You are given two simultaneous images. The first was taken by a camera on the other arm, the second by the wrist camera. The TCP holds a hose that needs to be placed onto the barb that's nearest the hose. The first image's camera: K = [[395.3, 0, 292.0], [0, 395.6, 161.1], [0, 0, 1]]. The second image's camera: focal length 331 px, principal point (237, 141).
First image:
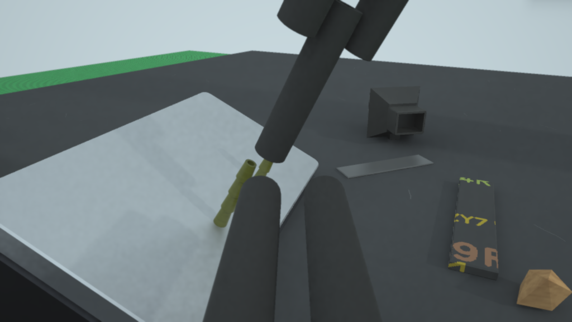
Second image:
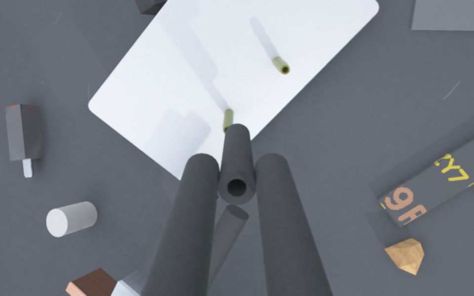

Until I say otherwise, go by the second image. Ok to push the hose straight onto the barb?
Not yet. Swing the hose's tail end 2° away from the viewer, pivoting on its leading end. Shift the hose 4.6 mm to the left. Then push it straight on.
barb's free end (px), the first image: (251, 163)
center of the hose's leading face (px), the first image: (269, 153)
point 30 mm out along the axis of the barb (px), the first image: (290, 87)
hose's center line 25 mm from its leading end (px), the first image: (302, 89)
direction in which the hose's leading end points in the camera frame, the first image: [-0.43, 0.79, 0.44]
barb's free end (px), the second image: (227, 130)
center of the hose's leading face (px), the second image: (237, 135)
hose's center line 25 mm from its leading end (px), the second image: (237, 155)
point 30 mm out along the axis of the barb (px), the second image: (225, 155)
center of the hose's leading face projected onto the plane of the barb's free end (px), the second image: (237, 131)
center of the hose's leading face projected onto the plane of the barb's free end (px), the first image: (263, 165)
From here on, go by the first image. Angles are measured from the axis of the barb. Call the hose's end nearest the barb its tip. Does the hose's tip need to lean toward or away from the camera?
It needs to lean away from the camera.
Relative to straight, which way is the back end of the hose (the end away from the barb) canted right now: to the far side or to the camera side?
Far side
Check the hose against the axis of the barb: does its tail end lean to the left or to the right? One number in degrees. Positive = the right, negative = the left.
-1
